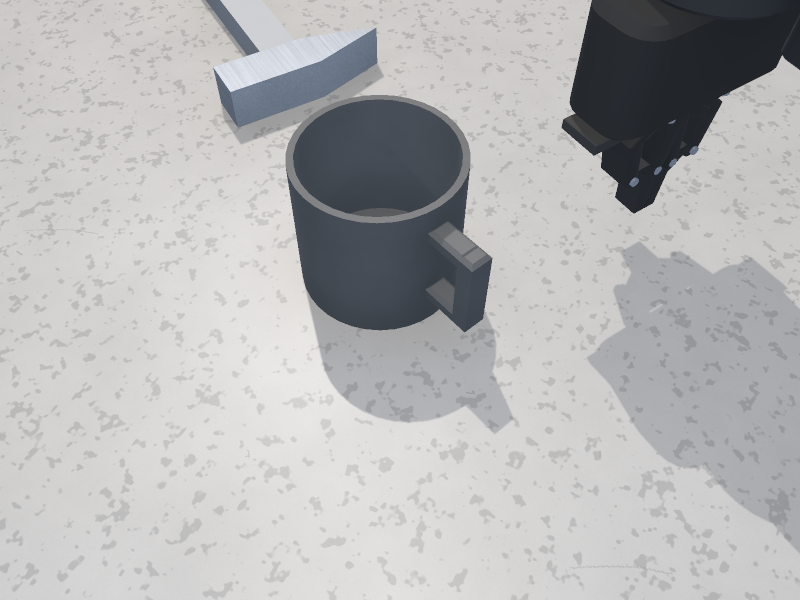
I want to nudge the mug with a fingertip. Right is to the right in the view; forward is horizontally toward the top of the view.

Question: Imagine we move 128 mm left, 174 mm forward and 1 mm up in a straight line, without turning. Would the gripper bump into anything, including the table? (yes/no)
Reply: no
